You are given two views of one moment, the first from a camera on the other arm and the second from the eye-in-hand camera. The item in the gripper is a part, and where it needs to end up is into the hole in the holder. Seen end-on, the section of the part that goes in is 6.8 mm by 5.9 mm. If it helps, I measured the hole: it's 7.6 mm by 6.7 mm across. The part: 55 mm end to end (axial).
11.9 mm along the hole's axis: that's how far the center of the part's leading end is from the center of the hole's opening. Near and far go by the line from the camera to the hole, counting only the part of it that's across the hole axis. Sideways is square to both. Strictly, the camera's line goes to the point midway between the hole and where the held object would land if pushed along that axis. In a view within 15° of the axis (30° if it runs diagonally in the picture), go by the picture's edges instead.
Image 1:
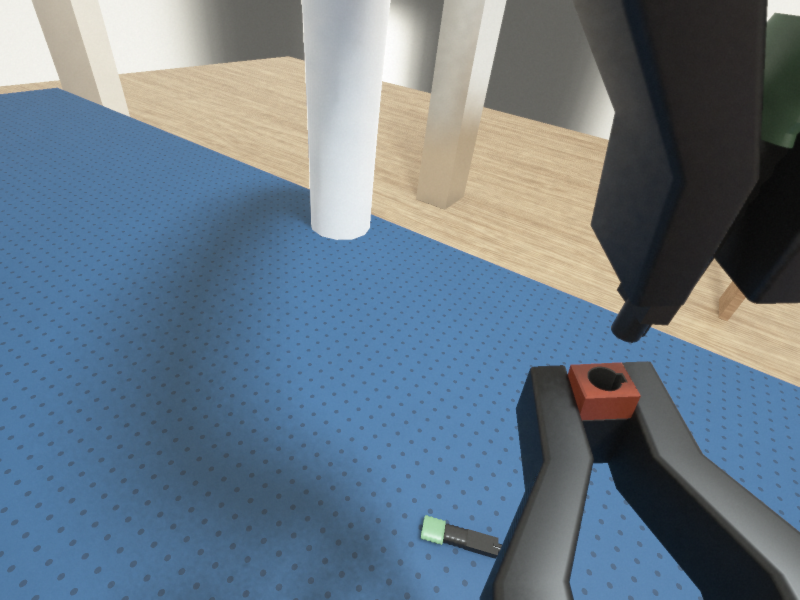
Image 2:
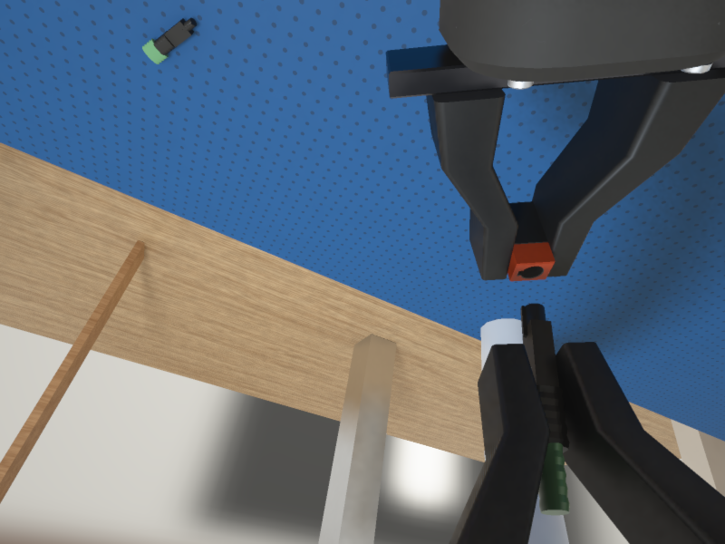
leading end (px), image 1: (624, 333)
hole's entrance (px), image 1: (604, 378)
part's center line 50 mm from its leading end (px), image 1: (792, 60)
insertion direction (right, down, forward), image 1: [0.06, 0.78, 0.63]
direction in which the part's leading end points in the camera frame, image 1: [-0.11, 0.77, 0.63]
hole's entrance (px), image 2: (532, 272)
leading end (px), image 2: (534, 307)
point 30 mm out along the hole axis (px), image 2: (560, 360)
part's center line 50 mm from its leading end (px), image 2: (552, 489)
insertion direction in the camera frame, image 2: [-0.01, -0.82, 0.57]
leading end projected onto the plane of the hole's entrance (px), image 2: (524, 276)
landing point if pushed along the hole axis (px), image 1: (610, 371)

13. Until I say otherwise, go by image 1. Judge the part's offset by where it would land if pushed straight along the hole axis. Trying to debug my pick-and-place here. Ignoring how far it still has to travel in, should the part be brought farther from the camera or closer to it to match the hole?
Closer

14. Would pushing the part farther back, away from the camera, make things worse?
Yes

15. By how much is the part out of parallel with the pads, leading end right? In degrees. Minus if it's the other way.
-9

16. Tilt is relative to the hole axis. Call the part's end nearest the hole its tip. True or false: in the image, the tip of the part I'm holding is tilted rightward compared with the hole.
False

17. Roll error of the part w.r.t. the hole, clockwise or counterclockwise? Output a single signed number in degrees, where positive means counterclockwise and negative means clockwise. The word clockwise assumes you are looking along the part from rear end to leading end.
1

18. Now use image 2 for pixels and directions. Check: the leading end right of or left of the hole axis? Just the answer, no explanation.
left

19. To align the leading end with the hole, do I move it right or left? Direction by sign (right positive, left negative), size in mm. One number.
2.5

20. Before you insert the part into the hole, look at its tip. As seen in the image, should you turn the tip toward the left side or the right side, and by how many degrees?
The left side, 9 degrees

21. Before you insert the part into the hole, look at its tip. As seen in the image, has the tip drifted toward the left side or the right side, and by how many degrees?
The right side, 9 degrees
